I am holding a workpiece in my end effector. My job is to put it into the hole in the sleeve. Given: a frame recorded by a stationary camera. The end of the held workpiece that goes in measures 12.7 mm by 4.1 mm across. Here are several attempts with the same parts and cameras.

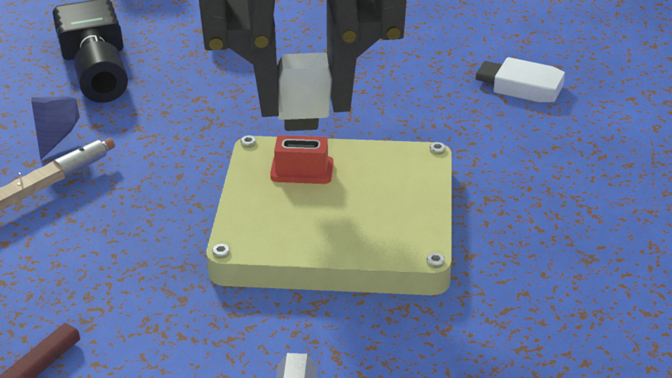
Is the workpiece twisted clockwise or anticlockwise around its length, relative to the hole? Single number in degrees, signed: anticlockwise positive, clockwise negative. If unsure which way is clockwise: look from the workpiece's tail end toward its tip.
11

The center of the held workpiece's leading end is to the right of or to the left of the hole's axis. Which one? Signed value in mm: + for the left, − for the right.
-0.3
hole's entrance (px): [301, 144]
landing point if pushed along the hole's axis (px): [302, 146]
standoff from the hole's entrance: 8.9 mm

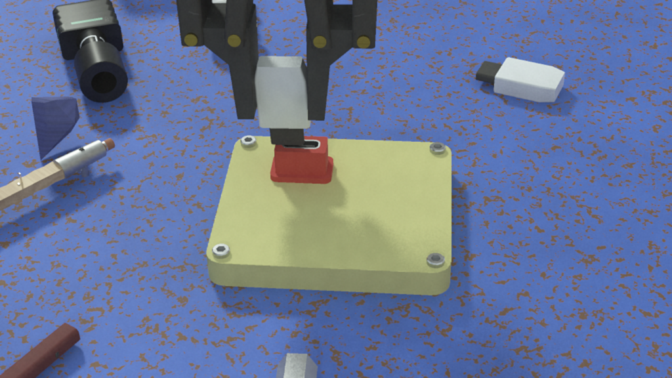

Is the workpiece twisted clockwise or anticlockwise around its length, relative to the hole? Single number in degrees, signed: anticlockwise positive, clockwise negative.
-1

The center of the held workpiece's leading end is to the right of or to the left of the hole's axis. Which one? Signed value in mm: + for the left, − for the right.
5.0
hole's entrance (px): [301, 144]
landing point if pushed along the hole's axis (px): [287, 143]
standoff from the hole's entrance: 0.4 mm

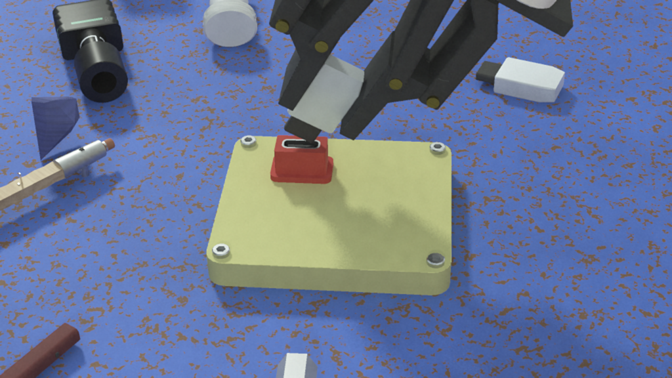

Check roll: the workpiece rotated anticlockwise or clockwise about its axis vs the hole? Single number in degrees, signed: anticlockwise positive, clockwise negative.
1

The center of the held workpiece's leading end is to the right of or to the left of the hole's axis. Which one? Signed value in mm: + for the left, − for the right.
0.7
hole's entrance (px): [301, 144]
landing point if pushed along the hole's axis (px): [299, 141]
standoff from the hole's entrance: 3.2 mm

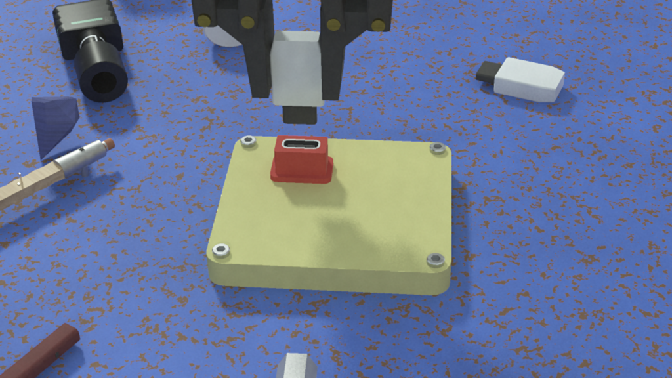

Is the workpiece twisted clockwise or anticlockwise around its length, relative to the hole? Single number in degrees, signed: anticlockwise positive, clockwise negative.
0

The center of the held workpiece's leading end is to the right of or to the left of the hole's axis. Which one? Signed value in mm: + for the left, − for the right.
0.0
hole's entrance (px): [301, 144]
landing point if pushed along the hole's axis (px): [301, 144]
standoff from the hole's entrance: 10.2 mm

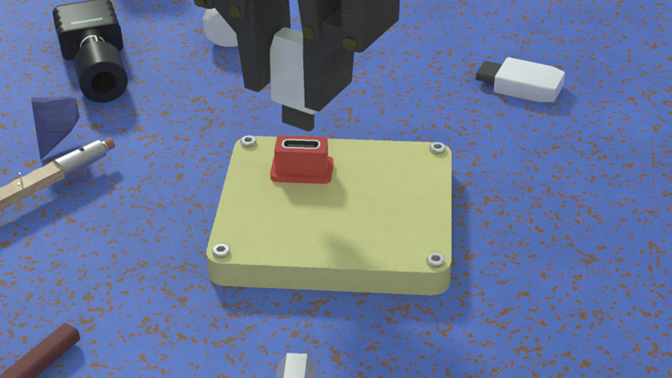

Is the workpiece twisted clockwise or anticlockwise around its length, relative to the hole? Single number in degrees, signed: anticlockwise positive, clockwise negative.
-26

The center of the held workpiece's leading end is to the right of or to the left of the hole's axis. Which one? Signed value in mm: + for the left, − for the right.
0.8
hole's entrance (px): [301, 144]
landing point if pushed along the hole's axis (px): [299, 155]
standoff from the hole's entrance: 13.7 mm

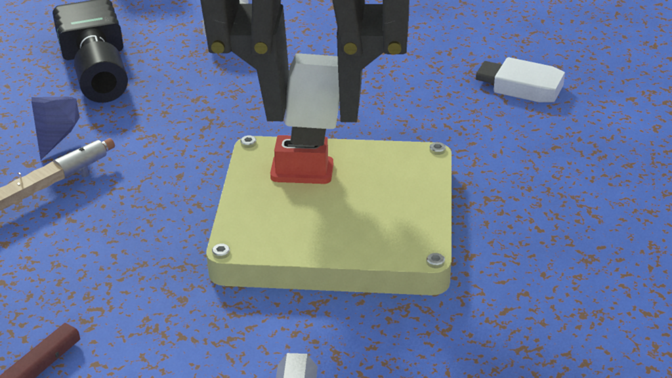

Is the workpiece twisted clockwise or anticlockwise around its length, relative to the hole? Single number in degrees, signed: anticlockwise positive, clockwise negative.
8

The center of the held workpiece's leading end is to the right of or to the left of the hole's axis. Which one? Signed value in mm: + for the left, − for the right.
-2.3
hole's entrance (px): [301, 144]
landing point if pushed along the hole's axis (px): [307, 145]
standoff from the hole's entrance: 1.3 mm

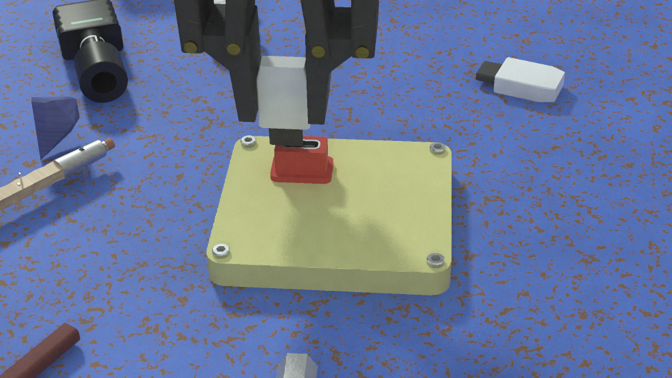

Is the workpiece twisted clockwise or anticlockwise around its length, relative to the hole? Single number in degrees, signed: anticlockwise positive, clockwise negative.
0

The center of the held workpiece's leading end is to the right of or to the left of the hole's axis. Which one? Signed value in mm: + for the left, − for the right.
5.6
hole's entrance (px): [301, 144]
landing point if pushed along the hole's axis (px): [286, 143]
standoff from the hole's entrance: 0.3 mm

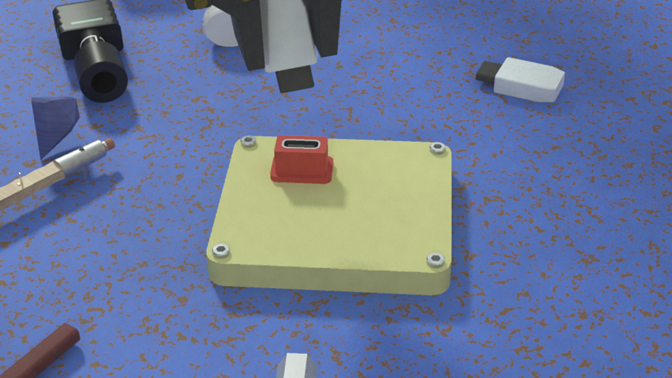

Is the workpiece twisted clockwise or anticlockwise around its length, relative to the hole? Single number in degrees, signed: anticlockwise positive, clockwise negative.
6

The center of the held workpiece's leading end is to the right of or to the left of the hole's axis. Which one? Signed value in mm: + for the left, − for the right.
0.6
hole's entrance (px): [301, 144]
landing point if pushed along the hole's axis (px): [299, 150]
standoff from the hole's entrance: 27.4 mm
